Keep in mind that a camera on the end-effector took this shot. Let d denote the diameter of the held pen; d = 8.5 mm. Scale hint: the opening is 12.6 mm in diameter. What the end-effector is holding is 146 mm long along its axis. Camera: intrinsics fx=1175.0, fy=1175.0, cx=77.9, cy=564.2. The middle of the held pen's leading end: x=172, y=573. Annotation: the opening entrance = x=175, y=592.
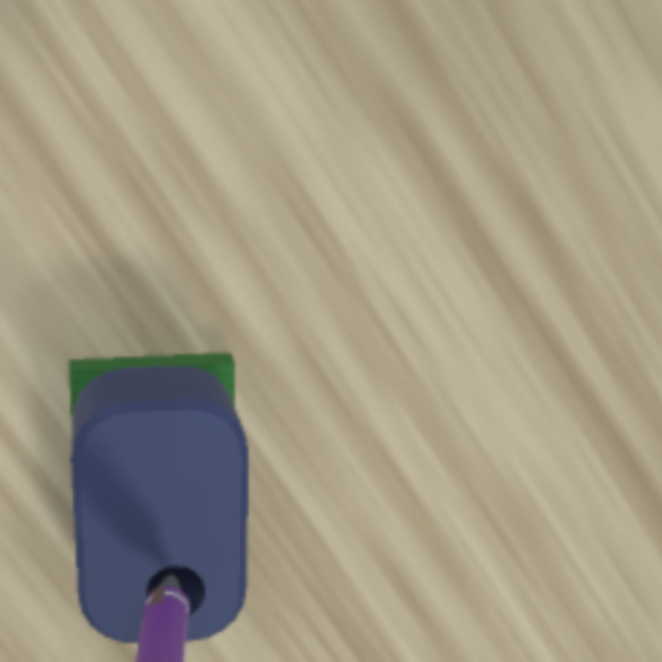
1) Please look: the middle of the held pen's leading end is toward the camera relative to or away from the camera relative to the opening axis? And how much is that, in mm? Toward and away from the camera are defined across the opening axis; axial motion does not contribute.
5.2 mm toward
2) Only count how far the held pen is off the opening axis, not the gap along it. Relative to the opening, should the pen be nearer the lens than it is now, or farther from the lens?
Farther
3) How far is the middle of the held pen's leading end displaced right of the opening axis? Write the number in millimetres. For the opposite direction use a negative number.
-0.1
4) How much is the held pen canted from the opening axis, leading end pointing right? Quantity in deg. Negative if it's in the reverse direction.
7.4
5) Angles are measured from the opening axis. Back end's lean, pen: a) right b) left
b
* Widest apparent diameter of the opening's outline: 60 px
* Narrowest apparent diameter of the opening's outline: 53 px
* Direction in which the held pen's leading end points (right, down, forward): [0.13, -0.42, 0.90]
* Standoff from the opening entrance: 1.5 mm
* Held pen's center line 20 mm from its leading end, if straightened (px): x=179, y=619
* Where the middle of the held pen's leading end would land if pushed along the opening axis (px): x=171, y=570
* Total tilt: 7.5°
